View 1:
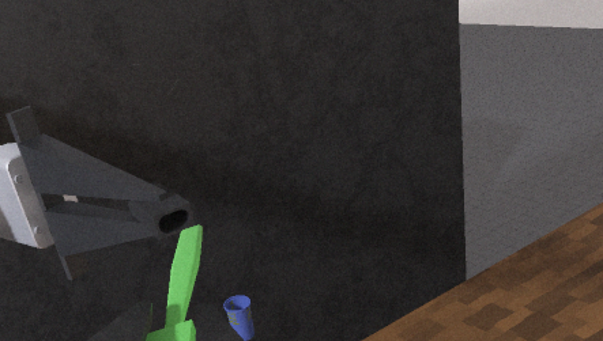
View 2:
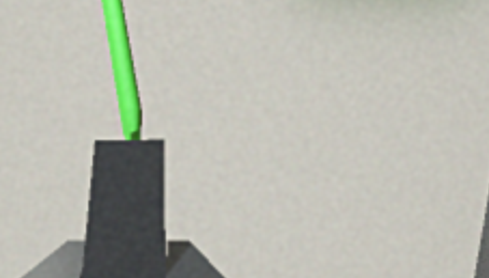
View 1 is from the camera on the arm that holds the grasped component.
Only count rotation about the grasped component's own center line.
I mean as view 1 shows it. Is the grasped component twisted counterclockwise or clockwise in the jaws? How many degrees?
Counterclockwise, 20.6°
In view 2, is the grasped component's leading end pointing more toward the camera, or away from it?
Toward
